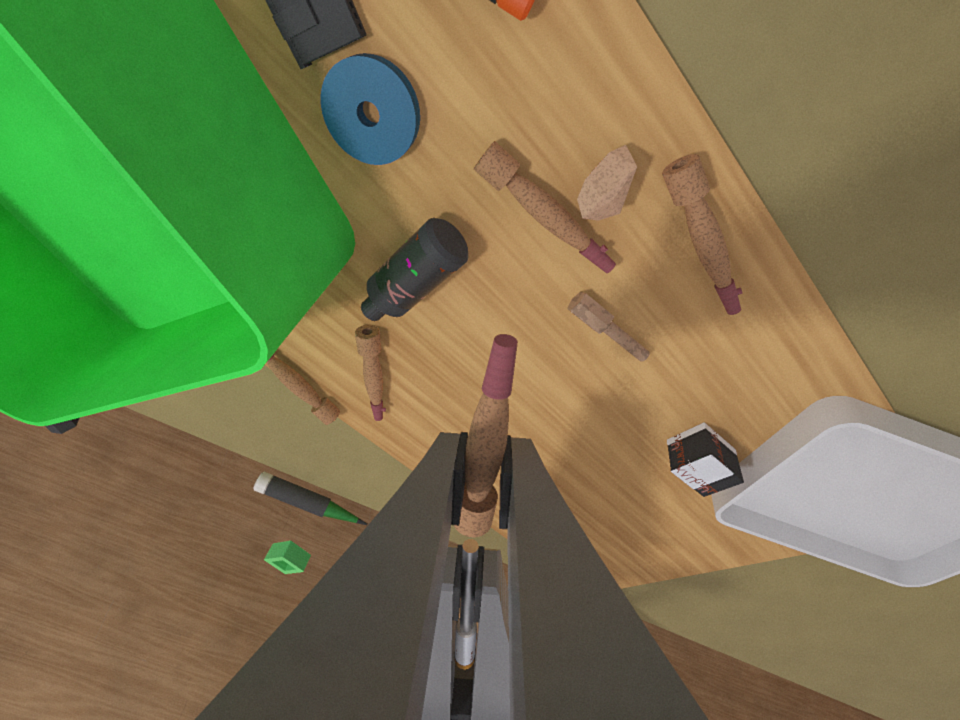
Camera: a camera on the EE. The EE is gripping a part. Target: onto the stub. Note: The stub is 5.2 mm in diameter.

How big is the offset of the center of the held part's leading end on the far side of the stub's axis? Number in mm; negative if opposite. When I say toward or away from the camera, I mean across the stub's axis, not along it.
0
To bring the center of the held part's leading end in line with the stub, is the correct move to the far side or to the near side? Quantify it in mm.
0 mm
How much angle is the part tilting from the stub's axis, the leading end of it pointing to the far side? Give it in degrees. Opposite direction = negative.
+1
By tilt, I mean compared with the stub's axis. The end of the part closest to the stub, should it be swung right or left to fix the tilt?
It should be swung right.
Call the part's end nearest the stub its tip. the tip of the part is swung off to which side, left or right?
left
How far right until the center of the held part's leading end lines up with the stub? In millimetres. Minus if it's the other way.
0
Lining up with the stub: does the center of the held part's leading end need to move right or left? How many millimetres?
0 mm
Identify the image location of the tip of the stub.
(470, 545)
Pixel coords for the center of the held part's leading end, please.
(472, 519)
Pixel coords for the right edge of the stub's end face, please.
(478, 546)
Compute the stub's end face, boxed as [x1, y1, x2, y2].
[462, 538, 478, 553]
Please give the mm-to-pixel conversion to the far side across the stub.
2.8
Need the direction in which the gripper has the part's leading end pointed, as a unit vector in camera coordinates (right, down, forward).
[-0.12, 0.80, 0.59]
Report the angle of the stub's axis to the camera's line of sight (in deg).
33°
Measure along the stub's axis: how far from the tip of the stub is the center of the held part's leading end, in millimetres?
14 mm
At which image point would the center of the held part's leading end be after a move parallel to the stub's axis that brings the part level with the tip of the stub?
(470, 545)
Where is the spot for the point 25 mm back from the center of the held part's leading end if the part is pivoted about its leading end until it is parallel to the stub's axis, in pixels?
(475, 464)
